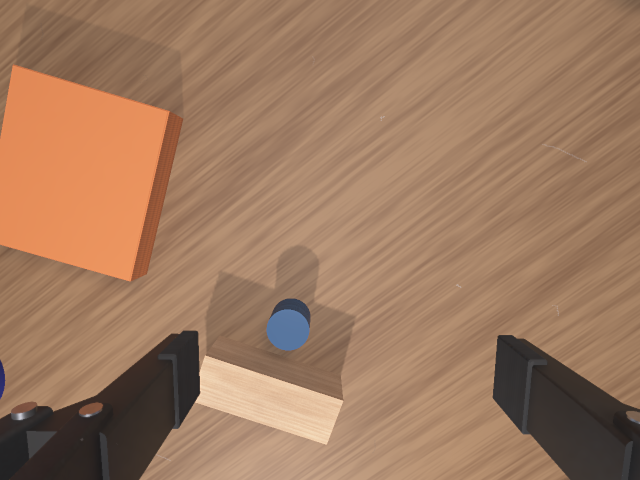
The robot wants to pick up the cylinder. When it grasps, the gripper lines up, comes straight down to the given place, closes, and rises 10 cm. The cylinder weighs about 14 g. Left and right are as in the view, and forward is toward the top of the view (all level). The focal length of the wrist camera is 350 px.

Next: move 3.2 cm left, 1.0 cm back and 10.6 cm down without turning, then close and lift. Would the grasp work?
Yes.

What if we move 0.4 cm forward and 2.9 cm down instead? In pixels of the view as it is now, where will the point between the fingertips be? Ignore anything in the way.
(342, 326)

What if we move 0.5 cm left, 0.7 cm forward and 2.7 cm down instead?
(330, 320)

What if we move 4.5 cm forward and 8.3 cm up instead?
(397, 340)

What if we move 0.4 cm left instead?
(336, 364)

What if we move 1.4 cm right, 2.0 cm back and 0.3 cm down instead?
(383, 410)

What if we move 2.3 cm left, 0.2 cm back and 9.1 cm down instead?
(300, 299)

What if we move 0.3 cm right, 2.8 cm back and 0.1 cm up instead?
(353, 435)
